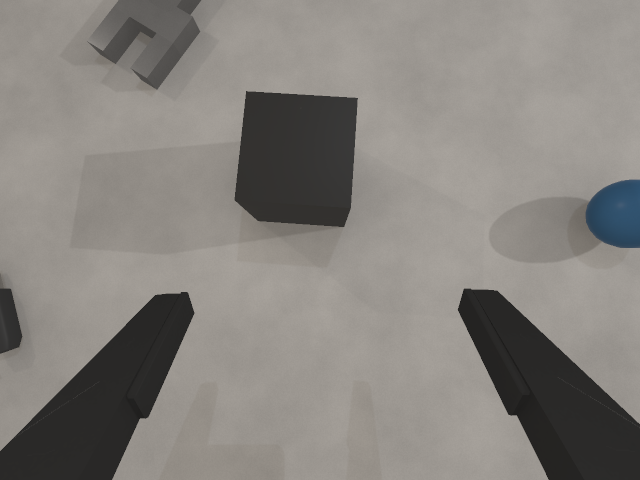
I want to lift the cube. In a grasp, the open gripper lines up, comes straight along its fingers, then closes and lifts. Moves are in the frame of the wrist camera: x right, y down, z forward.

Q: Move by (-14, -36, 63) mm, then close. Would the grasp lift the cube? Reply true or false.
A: false

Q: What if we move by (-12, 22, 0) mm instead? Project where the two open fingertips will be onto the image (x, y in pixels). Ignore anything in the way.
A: (151, 373) and (419, 370)

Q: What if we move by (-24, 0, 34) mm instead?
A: (166, 286) and (365, 283)

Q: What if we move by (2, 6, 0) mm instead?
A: (197, 321) and (466, 318)

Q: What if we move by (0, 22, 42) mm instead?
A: (229, 335) and (418, 333)
